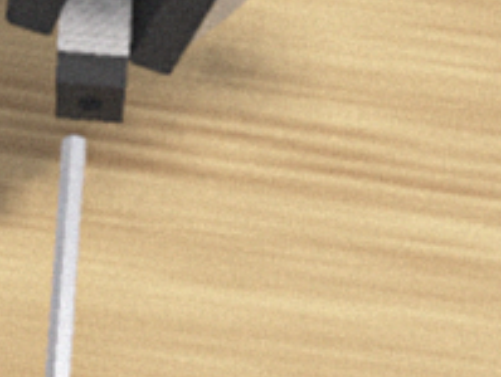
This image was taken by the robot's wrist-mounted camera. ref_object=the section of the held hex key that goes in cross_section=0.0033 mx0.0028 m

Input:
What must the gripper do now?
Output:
Roll the held hex key 12 degrees clockwise, as seen from its rear end. Move the held hex key 2 mm to the right and 3 mm further from the camera. Then slide it straight in.
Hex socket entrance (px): x=89, y=103
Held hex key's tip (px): x=74, y=140
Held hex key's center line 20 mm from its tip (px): x=65, y=277
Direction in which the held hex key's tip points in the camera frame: [0.00, -0.90, 0.43]
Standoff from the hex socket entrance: 8 mm
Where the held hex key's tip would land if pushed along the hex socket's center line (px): x=78, y=89
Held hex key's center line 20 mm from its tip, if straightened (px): x=64, y=278
